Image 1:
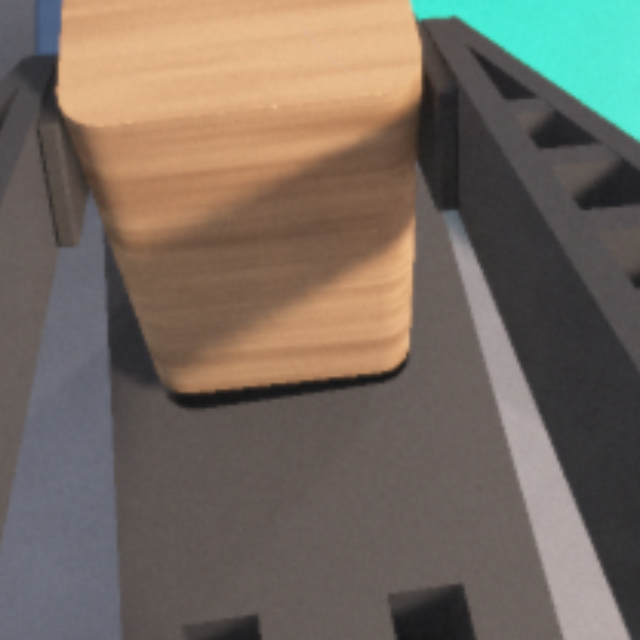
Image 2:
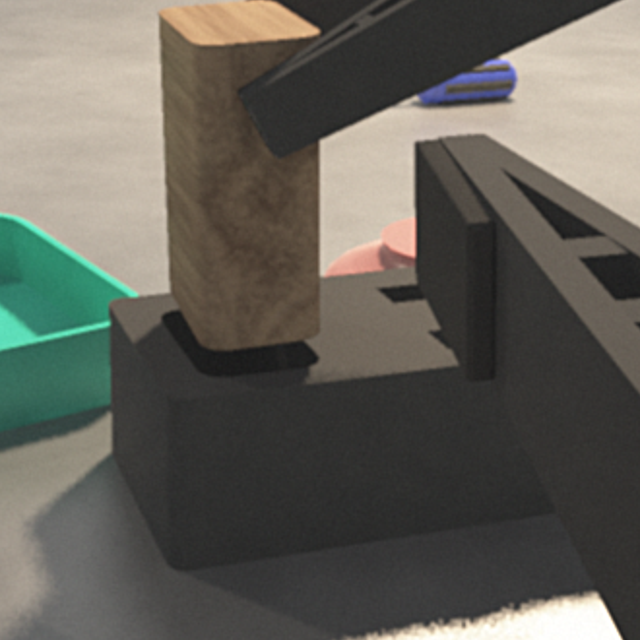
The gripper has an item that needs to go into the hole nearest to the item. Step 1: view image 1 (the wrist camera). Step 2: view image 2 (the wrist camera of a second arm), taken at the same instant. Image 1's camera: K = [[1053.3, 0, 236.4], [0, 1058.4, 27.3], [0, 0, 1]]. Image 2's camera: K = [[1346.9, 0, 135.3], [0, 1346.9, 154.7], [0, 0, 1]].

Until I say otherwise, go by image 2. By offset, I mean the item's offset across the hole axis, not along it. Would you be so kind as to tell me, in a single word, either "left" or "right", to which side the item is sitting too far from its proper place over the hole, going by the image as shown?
right

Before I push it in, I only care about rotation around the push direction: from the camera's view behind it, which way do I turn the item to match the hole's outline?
Counterclockwise

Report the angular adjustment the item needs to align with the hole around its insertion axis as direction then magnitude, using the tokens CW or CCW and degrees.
CCW 3

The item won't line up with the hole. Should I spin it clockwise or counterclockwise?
Spin it 3° counterclockwise.

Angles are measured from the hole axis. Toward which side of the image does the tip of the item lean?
Right

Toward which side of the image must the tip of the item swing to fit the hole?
Left

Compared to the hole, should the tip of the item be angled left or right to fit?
Left.

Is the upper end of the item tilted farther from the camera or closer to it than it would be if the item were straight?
closer

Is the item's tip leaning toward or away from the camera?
It's leaning away from the camera.
